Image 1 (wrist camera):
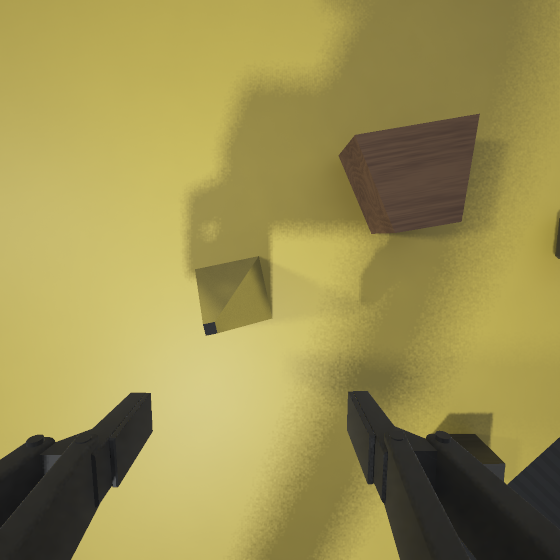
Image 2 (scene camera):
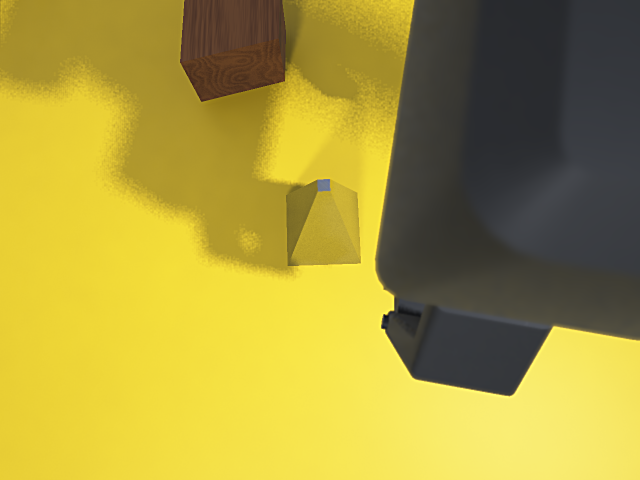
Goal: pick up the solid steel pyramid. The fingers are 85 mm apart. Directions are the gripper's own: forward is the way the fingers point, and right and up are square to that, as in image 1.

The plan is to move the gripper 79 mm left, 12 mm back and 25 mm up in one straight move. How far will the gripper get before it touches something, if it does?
All the way

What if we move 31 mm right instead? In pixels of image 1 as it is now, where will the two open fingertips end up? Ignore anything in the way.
[223, 411] and [416, 409]

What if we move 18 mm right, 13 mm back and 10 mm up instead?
[184, 406] and [399, 404]

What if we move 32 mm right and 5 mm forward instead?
[227, 406] and [414, 404]

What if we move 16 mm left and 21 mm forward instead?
[136, 389] and [306, 388]

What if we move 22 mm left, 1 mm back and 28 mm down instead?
[104, 474] and [296, 471]

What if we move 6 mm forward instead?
[156, 405] and [344, 404]

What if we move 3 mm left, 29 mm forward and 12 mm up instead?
[165, 360] and [329, 359]

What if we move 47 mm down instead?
[156, 511] and [344, 508]
